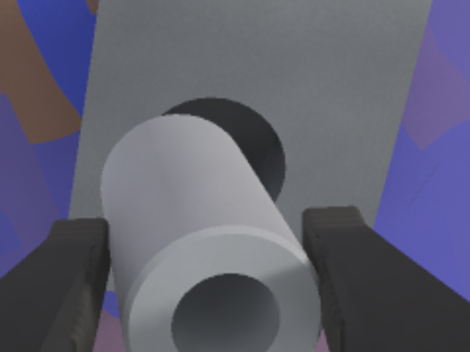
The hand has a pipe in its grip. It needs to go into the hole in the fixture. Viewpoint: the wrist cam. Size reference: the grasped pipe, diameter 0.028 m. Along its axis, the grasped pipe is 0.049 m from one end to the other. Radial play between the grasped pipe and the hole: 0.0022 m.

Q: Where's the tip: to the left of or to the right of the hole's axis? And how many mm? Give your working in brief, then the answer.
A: Tip at (174, 184), hole at (211, 168)
Gap along the axis ≈ 23.9 mm
Pushed straight in, it lands at (179, 140)
Its miss has a component of 33.4 px to the left
Scale that way ≈ 4.6 px/mm
Offset = 33.4 / 4.6 = 7.3 mm
So: left, 7.3 mm
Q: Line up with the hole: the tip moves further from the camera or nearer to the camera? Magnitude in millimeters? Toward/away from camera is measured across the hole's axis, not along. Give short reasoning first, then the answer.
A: Tip at (174, 184), hole at (211, 168)
Gap along the axis ≈ 23.9 mm
Pushed straight in, it lands at (179, 140)
Its miss has a component of 25.8 px nearer to the camera
Scale that way ≈ 4.3 px/mm
Offset = 25.8 / 4.3 = 6.0 mm
So: further, 6.0 mm
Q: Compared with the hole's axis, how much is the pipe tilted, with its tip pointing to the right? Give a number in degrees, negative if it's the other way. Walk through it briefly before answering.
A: Tip at (174, 184)
30 mm back along its center line: (202, 258)
If it were straight, that would be at (166, 261)
The difference has a component of 35.0 px to the right
At about 6.45 px/mm, that's 35.0 / 6.45 = 5.4 mm
Its back end leans asin(5.4 / 30) = 10° that way, so its tip points to the left
So: -10
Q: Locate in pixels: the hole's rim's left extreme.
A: (137, 164)
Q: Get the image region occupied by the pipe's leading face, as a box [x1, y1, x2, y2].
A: [100, 114, 246, 251]
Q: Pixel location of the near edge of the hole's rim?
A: (214, 97)
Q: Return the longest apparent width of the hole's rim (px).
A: 148 px
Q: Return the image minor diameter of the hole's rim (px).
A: 137 px
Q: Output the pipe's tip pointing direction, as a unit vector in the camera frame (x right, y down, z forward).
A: [-0.14, -0.27, 0.95]
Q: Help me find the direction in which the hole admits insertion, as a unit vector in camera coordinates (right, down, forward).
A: [0.04, -0.29, 0.96]
